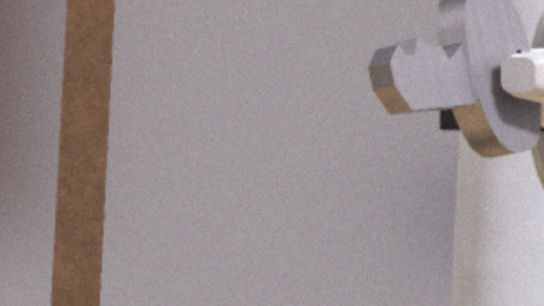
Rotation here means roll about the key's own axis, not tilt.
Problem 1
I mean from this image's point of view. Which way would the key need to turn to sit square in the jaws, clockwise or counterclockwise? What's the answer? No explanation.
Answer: Clockwise
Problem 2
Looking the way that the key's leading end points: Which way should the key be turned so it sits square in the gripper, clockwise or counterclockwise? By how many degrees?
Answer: Counterclockwise, 12°
